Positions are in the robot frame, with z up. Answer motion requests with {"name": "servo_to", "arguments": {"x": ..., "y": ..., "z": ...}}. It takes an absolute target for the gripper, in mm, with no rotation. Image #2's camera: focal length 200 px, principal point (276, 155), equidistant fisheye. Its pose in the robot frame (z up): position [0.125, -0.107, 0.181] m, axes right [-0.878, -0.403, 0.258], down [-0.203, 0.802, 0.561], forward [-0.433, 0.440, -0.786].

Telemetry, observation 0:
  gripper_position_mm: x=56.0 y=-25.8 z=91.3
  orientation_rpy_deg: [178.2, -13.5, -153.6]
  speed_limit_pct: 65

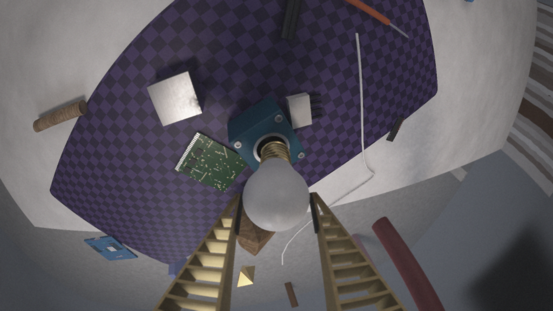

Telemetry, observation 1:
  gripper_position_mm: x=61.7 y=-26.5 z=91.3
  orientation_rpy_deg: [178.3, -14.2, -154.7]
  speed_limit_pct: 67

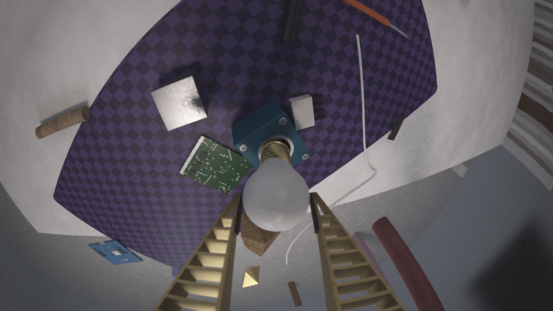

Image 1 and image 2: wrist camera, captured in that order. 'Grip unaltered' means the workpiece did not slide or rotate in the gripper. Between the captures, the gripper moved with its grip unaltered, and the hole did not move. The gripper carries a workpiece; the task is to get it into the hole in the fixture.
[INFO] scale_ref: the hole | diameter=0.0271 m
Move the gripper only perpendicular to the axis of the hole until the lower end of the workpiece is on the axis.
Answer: {"name": "servo_to", "arguments": {"x": 59.9, "y": -26.7, "z": 91.3}}
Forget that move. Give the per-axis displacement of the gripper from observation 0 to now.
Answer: x=5.7 y=-0.7 z=0.0
